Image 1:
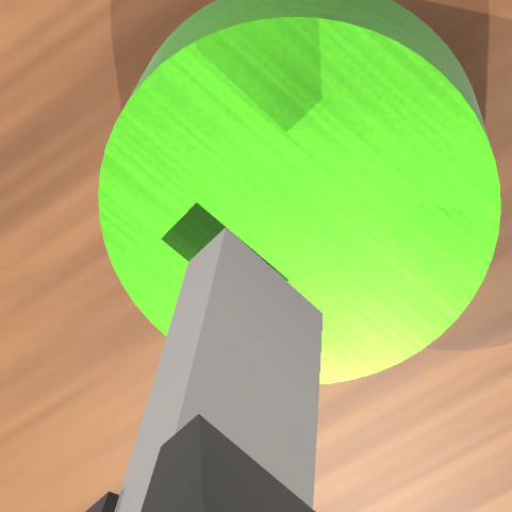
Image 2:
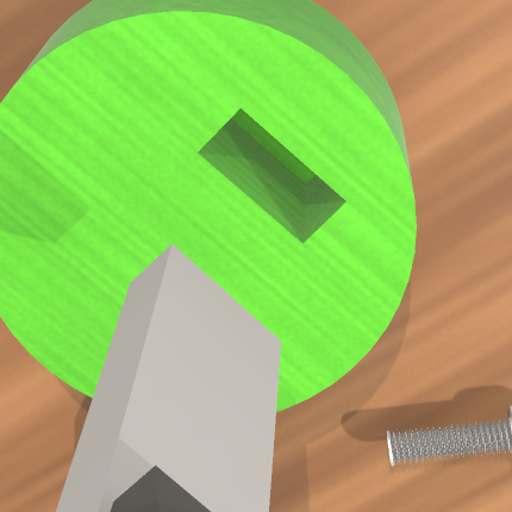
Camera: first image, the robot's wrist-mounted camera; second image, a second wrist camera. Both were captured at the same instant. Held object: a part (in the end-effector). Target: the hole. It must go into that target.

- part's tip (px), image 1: (256, 287)
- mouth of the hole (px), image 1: (225, 259)
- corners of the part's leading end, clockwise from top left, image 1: (188, 261), (226, 226), (323, 313), (285, 346)
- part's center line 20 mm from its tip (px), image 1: (242, 367)
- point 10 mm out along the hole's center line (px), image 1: (218, 289)
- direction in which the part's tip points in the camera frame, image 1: [0.07, -0.38, 0.92]
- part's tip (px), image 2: (206, 312)
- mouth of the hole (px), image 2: (272, 177)
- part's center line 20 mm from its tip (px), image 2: (189, 399)
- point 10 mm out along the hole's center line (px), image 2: (269, 205)
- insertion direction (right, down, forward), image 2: [0.07, -0.38, 0.92]
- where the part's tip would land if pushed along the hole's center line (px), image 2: (221, 230)
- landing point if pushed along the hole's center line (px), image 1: (268, 213)
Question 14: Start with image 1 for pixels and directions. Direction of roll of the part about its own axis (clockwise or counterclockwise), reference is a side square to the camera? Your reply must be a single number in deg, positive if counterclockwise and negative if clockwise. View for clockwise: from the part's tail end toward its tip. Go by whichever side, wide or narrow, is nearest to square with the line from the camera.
-35.2
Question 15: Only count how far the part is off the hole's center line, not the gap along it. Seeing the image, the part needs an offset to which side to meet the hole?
The left
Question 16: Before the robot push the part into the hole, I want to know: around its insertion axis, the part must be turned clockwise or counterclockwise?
Counterclockwise
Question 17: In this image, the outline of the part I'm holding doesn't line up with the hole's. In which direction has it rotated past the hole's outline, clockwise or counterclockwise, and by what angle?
Clockwise, 1.9°.
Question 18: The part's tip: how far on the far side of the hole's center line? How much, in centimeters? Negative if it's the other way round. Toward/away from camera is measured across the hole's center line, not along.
-0.92
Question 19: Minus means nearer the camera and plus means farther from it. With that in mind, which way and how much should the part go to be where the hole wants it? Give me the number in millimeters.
+9.2 mm
